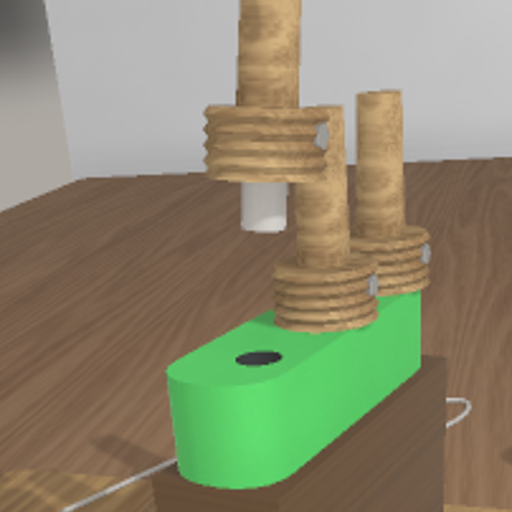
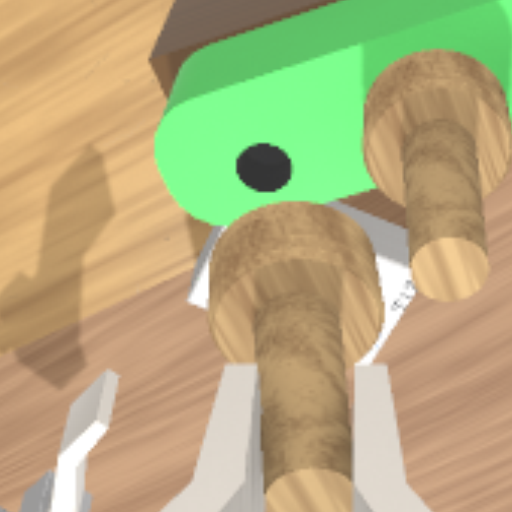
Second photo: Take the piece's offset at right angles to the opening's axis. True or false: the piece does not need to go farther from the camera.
False

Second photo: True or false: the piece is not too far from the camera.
True

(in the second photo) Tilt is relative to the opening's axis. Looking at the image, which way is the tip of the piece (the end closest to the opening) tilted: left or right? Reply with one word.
left

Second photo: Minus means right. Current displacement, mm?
-6 mm

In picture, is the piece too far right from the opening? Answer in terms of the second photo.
Yes
